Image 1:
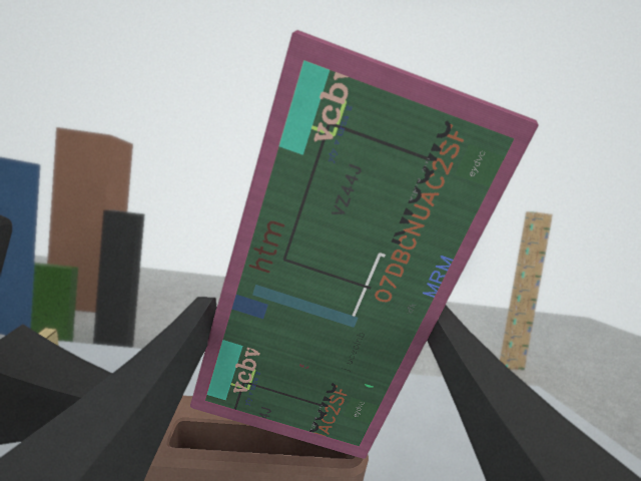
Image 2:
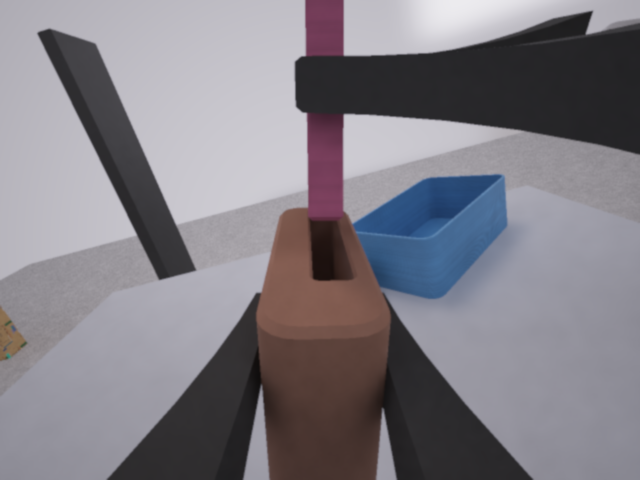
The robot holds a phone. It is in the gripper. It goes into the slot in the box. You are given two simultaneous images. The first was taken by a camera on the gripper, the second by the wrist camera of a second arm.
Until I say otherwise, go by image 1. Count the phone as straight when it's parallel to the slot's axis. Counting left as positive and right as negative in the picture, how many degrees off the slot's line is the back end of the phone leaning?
-11°

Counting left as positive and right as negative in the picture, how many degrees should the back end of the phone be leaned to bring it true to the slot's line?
11°

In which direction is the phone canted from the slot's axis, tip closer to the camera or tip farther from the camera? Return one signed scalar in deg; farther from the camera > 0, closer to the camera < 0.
0

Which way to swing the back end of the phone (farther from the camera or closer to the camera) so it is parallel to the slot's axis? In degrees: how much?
0°

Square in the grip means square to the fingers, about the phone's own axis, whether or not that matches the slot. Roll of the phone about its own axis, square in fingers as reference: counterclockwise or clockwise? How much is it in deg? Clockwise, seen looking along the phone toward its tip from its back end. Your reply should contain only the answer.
Clockwise, 2°

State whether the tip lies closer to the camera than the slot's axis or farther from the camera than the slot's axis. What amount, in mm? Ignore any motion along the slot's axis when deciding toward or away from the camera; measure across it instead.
Closer, 1 mm

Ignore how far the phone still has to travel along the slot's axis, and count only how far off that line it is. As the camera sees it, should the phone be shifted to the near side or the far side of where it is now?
the far side

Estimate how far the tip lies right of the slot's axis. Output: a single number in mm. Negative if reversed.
4

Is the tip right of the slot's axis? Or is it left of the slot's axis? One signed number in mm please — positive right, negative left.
4

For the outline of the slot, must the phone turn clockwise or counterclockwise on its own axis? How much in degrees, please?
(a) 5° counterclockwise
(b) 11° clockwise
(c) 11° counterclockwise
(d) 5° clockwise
a

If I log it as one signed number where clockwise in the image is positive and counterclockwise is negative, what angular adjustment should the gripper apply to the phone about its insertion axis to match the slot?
-5°
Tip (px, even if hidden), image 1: (280,424)
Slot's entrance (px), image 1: (265,437)
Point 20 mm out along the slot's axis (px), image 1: (271,387)
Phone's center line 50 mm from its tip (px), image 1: (334,286)
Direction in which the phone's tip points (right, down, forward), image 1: [-0.32, 0.90, 0.30]
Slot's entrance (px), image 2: (326,235)
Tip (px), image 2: (328,209)
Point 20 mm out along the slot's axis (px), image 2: (326,168)
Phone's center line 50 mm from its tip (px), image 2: (327,30)
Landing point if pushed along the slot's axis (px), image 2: (327,230)
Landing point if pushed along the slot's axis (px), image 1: (278,440)

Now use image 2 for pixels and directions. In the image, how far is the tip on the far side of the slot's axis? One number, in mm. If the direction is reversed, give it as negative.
4

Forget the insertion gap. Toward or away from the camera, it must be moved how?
Toward the camera
